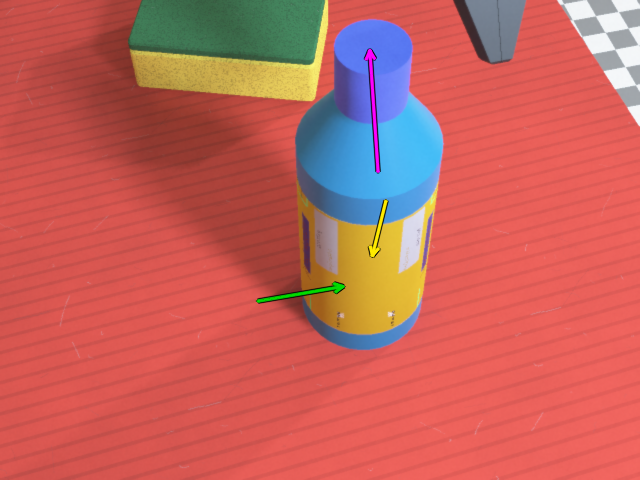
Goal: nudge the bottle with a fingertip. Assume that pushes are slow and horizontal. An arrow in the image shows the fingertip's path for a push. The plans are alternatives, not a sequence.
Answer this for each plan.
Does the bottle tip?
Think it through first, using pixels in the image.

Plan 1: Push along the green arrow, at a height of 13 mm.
Center of mass: (365, 213)
Path: (258, 301) to (342, 286)
The push is 13 mm up, and the edge of the base is 29 mm past the center of mass.
Tipping takes table friction over about 2.2, and most tables have less.
Answer: No.

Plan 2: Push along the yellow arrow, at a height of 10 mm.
Center of mass: (365, 213)
Path: (385, 201) to (372, 255)
The push is 10 mm up, and the edge of the base is 30 mm past the center of mass.
Tipping takes table friction over about 3.0, and most tables have less.
Answer: No.
